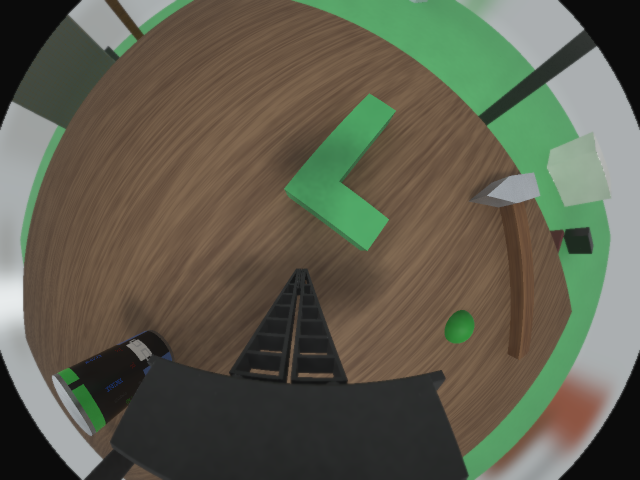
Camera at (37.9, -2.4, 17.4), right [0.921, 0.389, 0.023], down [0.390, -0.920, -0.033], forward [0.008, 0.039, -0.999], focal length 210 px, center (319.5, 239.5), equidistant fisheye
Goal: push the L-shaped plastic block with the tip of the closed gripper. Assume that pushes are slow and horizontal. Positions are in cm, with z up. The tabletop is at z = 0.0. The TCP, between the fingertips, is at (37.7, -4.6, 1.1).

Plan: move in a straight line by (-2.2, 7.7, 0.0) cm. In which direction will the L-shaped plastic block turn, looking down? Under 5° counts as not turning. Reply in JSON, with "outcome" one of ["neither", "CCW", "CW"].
{"outcome": "CW"}

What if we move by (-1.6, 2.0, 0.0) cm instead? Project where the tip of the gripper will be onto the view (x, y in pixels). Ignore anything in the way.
(292, 240)

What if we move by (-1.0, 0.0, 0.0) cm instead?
(289, 266)

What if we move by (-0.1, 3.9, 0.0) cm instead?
(320, 225)

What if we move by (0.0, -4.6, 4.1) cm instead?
(270, 343)

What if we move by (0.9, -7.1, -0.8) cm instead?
(282, 346)
